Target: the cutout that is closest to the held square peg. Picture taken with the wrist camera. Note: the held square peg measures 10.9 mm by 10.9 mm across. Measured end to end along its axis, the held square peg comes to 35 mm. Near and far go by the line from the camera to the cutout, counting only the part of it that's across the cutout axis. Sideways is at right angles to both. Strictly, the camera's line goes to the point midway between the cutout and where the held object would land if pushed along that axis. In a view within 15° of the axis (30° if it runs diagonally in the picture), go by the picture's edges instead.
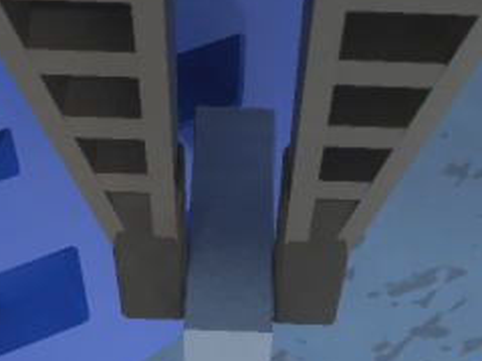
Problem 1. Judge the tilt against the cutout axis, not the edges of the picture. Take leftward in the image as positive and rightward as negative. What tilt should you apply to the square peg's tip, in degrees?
25°
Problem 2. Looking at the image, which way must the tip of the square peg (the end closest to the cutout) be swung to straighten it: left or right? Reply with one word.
left
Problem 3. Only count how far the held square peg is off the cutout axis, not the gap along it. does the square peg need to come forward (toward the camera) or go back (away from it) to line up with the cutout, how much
forward, 7.8 mm
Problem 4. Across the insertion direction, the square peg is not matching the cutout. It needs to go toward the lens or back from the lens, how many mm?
Toward the lens, 7.8 mm.
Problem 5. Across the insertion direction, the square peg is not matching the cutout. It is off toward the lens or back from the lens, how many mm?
Back from the lens, 7.8 mm.
